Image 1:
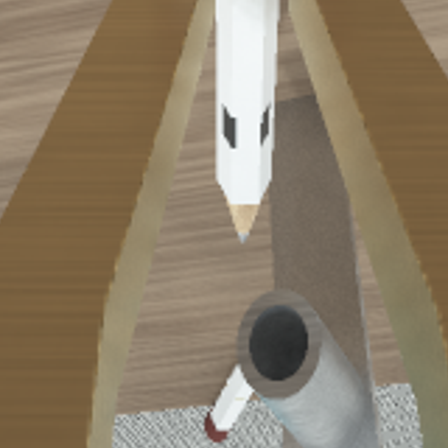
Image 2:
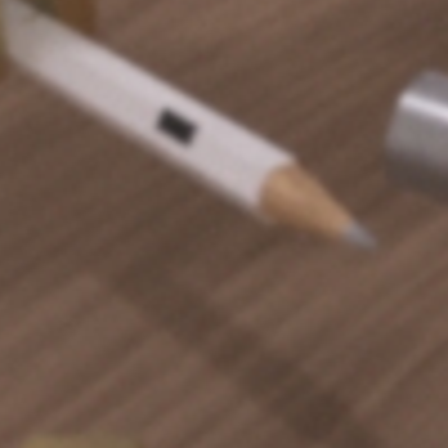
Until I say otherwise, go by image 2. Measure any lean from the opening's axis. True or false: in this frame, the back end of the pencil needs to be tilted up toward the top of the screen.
False
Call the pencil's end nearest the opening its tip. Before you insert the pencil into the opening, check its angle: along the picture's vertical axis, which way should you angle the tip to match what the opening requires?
Up
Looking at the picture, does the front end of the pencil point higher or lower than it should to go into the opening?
lower
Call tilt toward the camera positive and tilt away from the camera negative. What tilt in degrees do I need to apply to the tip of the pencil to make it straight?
-19°
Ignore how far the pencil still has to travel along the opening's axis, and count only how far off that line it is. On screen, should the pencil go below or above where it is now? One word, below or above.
above
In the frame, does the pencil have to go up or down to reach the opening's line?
It has to go up in the frame.
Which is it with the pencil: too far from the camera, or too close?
Too far from the camera, 5.3 mm.
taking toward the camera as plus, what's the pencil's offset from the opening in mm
-5.3 mm
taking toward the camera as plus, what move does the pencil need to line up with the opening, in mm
+5.3 mm
